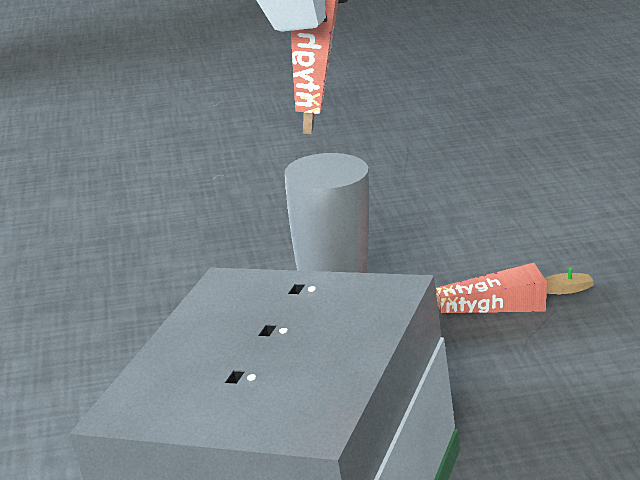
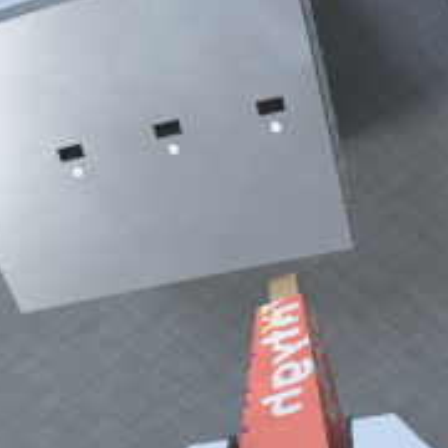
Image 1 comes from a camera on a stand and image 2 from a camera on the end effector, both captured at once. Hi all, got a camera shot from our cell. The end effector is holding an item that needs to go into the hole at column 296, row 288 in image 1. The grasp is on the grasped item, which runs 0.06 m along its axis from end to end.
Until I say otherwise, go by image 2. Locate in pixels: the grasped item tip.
(285, 281)

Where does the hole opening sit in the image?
(270, 106)

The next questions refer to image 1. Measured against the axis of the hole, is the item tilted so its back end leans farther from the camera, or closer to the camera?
Closer

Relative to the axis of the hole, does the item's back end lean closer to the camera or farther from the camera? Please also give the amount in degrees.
5° closer

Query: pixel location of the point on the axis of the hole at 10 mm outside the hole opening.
(290, 256)

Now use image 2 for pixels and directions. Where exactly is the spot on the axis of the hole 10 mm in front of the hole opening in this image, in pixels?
(269, 126)

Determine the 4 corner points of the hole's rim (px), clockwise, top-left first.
(256, 102), (282, 97), (285, 110), (259, 115)

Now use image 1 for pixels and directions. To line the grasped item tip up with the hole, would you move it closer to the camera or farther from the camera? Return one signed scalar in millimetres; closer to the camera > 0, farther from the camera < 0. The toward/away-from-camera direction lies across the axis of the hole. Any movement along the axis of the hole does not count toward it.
-4.0

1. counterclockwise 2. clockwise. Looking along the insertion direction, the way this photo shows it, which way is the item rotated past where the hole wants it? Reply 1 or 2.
1

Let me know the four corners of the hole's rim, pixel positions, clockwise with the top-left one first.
(295, 284), (304, 284), (298, 293), (288, 293)

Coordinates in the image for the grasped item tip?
(308, 130)

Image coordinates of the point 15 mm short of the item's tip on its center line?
(311, 74)

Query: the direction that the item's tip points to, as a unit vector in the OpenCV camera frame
[-0.05, 0.86, 0.51]

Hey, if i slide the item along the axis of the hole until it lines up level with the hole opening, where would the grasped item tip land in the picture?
(335, 289)

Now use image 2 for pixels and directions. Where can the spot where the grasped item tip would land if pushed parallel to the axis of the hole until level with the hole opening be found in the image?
(285, 154)

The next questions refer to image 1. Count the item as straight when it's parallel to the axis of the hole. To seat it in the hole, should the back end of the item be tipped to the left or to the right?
left

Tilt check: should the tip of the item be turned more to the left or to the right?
right

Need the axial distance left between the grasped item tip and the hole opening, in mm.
45.6

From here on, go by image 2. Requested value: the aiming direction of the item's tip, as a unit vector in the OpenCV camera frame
[-0.06, -0.75, 0.65]

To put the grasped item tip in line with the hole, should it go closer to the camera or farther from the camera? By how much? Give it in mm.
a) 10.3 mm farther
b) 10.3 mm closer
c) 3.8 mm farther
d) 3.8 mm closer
b

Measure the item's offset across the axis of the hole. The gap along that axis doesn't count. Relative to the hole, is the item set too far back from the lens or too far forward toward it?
Too far back from the lens, 10.3 mm.
